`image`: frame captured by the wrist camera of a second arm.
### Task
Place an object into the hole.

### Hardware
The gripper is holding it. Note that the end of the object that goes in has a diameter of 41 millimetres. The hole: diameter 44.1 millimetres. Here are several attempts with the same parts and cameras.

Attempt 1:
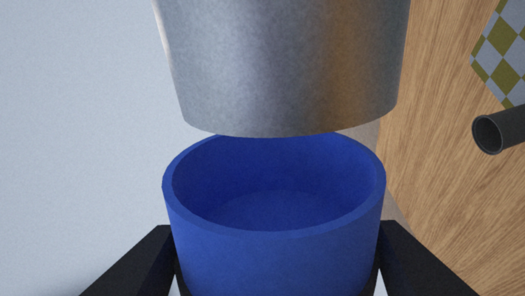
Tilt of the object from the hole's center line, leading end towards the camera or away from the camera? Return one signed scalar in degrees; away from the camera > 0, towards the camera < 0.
-3
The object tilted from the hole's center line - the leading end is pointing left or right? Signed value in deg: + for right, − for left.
3
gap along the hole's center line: 1.50 cm

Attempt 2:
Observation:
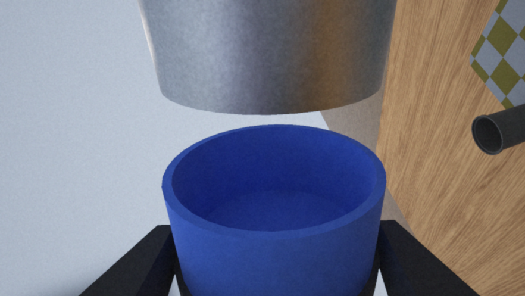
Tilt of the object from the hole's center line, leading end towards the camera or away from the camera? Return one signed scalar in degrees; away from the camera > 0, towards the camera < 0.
0
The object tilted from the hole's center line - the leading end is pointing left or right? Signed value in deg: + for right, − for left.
0
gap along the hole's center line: 1.93 cm

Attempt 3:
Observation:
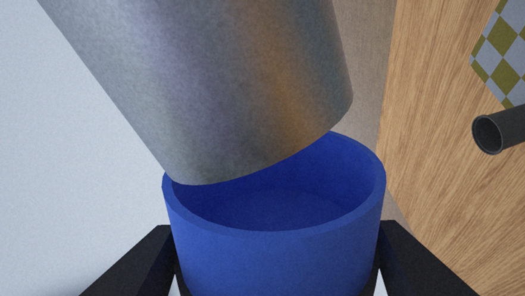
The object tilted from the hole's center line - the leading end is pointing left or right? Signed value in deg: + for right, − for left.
20
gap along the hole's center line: 0.97 cm

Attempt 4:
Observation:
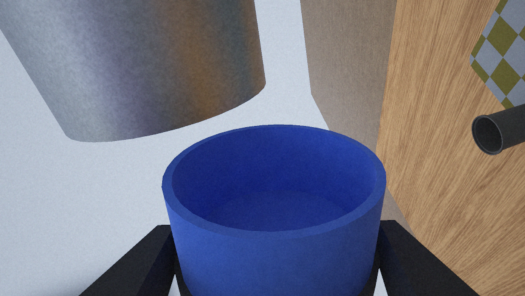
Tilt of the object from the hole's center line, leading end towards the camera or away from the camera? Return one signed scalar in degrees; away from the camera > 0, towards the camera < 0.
-2
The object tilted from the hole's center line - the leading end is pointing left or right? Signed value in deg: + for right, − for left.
8
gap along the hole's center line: 1.40 cm
